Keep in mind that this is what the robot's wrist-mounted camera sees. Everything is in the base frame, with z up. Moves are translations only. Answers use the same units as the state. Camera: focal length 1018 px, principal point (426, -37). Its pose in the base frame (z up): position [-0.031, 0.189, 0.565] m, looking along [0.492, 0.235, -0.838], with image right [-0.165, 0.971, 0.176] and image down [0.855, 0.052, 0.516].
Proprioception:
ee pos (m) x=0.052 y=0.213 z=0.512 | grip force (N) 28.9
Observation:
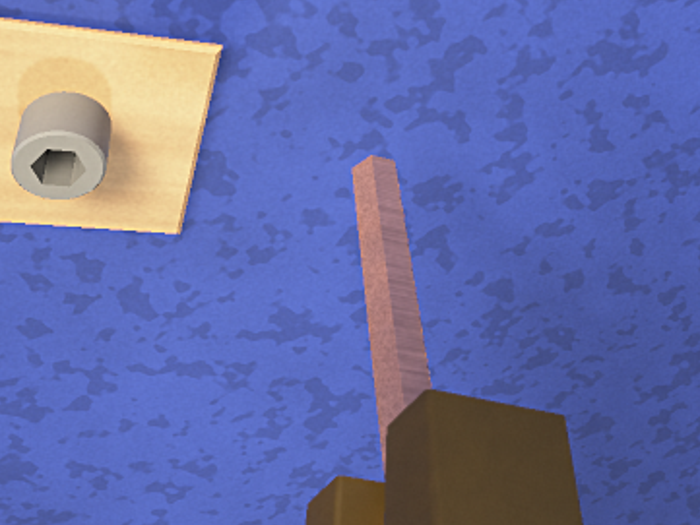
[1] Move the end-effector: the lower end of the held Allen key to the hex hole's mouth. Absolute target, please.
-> x=0.062 y=0.174 z=0.501
